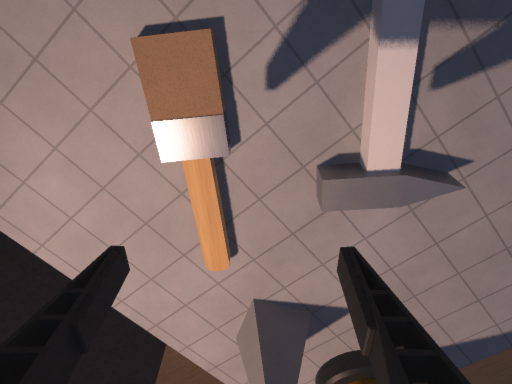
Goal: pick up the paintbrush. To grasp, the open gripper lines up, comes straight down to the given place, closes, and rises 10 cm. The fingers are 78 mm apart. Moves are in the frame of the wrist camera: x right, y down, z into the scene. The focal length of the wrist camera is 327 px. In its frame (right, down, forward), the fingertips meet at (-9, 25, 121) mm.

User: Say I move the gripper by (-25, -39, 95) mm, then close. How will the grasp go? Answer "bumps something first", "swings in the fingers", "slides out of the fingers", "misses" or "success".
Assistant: success

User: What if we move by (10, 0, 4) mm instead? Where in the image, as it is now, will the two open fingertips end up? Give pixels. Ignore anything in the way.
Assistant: (158, 255) and (361, 256)
